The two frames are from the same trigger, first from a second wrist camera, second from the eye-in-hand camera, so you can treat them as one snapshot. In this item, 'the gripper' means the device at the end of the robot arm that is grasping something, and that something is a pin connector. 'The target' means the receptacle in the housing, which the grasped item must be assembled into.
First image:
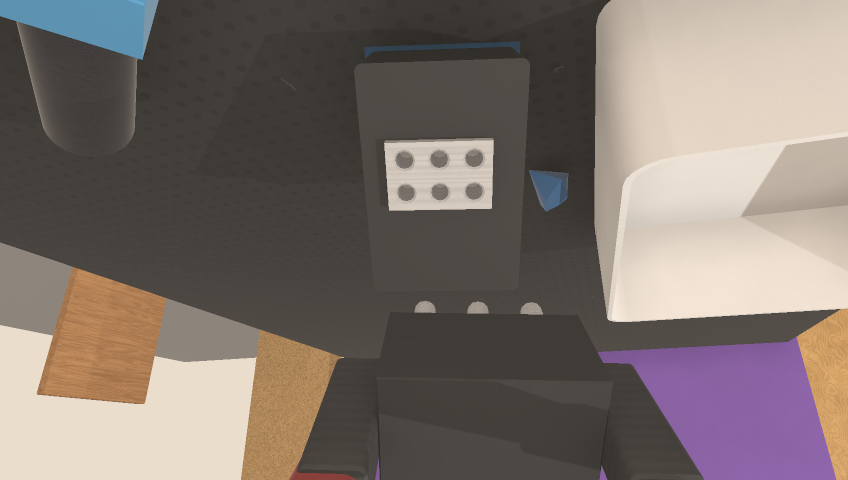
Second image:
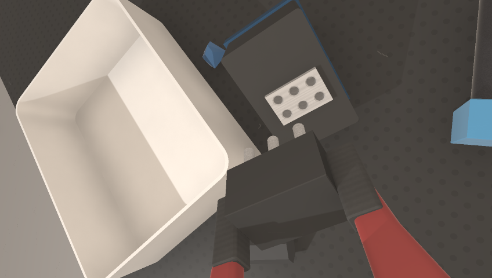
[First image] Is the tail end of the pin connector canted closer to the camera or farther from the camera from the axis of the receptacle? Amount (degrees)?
7 degrees closer
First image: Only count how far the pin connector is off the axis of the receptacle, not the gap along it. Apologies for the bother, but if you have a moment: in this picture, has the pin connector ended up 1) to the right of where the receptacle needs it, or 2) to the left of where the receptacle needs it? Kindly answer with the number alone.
1
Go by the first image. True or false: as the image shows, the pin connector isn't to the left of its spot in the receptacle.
True
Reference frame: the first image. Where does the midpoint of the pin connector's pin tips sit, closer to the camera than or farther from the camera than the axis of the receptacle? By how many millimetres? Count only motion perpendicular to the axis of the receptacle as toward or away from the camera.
14.6 mm farther
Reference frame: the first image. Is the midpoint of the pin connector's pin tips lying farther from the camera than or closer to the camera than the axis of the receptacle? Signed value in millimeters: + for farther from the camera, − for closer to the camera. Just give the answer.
+14.6
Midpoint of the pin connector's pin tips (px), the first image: (476, 334)
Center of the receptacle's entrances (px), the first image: (439, 176)
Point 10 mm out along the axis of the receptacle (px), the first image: (439, 186)
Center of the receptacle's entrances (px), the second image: (298, 98)
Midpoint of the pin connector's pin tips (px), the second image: (279, 149)
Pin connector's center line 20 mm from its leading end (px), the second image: (284, 182)
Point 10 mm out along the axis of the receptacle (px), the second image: (300, 105)
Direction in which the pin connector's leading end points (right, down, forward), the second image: [-0.01, -0.61, 0.79]
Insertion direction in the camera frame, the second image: [0.06, -0.53, 0.85]
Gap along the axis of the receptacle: 70.8 mm
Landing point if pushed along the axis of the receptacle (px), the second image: (275, 88)
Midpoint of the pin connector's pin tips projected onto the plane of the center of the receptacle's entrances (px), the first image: (465, 214)
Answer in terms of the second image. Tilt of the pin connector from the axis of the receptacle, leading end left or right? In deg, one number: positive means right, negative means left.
-3
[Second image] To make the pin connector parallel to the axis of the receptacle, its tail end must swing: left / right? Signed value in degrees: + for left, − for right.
+3
